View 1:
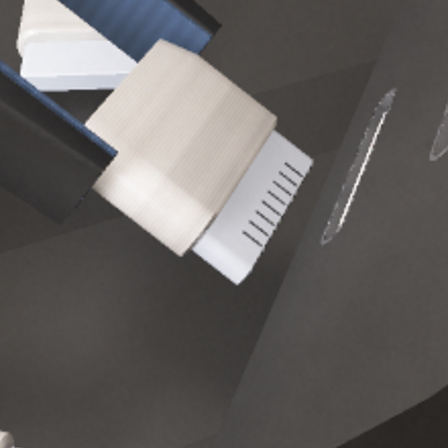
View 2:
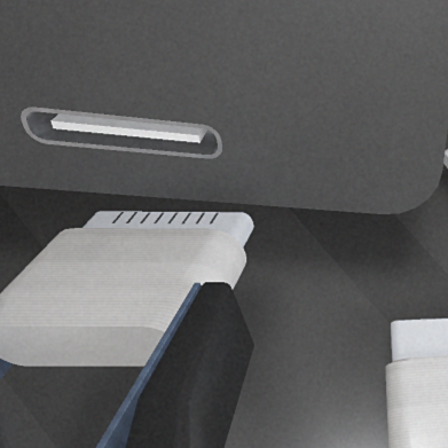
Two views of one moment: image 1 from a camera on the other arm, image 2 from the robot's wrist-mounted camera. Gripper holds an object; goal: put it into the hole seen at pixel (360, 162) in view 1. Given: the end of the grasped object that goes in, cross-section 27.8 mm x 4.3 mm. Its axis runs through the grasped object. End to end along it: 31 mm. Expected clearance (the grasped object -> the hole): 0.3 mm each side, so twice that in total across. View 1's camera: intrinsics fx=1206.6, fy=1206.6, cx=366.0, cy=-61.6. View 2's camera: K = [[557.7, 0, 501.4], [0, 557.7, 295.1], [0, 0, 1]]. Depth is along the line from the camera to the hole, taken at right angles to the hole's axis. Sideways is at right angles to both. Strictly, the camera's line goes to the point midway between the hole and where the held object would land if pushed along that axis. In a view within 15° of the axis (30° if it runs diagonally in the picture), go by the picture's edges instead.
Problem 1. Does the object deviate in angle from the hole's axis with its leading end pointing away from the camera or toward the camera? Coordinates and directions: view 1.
toward
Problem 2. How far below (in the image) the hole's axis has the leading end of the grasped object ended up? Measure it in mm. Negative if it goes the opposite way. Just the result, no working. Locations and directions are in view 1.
13.7
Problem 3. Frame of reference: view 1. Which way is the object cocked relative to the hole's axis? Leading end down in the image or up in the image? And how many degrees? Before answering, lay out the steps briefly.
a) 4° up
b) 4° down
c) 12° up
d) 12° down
Leading end at [278, 219]
30 mm back along its center line: [121, 96]
If it were straight, that would be at [112, 108]
The difference has a component of 13.2 px up in the image
At about 6.92 px/mm, that's 13.2 / 6.92 = 1.9 mm
Its tail end leans asin(1.9 / 30) = 4° that way, so its leading end points down in the image
So: b
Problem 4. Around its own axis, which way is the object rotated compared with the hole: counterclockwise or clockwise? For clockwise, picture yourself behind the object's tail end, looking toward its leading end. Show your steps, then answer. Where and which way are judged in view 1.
Across its leading end, its midline runs from [271, 227] to [285, 212]
Matched to the hole, that would run from [272, 225] to [284, 213]
So it's rolled about 9° counterclockwise
So: counterclockwise
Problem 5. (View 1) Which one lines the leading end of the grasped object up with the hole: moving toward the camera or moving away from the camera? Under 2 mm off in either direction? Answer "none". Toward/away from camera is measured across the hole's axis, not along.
toward
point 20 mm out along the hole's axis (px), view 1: [249, 85]
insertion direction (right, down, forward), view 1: [0.80, 0.58, 0.15]
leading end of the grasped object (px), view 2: [175, 221]
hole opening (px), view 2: [125, 134]
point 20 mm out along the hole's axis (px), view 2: [74, 194]
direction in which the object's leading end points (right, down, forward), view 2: [-0.02, -0.67, 0.74]
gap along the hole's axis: 3.7 mm
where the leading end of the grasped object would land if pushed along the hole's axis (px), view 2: [181, 210]
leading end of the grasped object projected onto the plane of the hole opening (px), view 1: [298, 233]
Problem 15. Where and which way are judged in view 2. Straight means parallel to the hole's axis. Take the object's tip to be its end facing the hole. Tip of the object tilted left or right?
Right
